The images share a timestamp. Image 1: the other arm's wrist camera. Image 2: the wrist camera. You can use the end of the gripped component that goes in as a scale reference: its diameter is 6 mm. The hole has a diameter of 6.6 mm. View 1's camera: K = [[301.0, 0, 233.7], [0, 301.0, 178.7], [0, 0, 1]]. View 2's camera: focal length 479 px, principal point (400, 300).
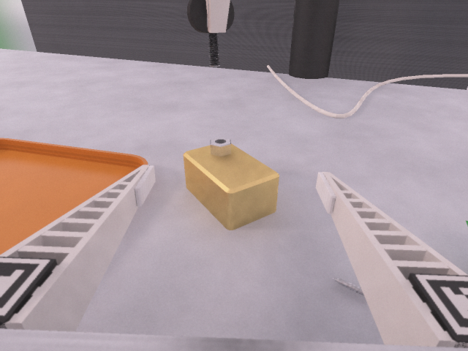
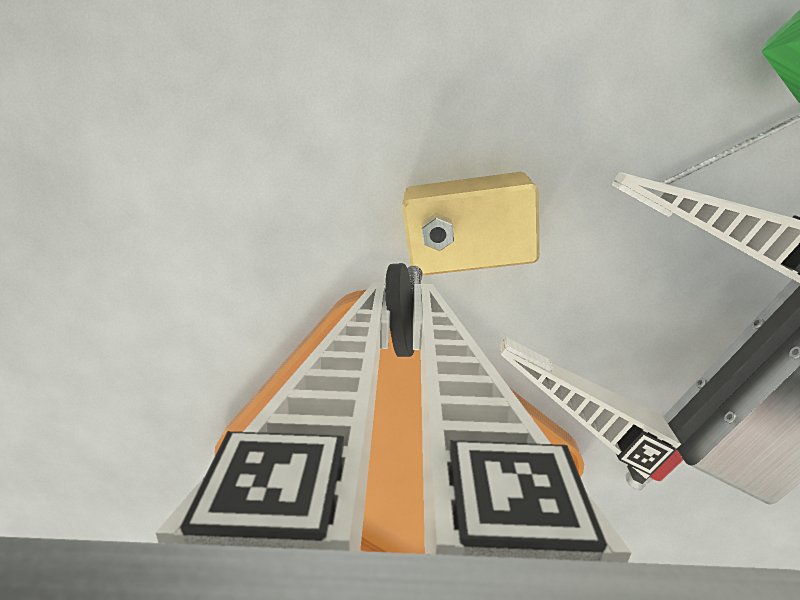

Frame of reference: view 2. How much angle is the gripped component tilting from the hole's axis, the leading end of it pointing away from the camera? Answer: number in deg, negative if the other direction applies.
0
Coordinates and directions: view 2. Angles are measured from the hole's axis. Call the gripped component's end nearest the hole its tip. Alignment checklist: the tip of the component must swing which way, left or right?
left
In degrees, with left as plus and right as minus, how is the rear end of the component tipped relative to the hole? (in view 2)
+6°
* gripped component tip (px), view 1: (214, 66)
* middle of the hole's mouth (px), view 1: (220, 141)
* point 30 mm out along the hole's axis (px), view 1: (219, 89)
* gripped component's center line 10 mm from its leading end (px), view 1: (213, 45)
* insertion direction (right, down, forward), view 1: [0.00, 0.86, 0.51]
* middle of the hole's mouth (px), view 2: (437, 235)
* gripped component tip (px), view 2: (413, 273)
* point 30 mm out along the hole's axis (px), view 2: (439, 264)
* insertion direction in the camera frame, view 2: [0.05, -0.45, 0.89]
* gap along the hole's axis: 40.8 mm
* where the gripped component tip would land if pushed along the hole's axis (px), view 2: (416, 232)
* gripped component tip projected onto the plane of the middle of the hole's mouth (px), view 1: (216, 136)
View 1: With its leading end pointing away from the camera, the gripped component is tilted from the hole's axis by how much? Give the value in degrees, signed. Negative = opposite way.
-5
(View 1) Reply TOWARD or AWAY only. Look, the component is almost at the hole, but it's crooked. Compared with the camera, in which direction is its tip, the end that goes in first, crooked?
TOWARD
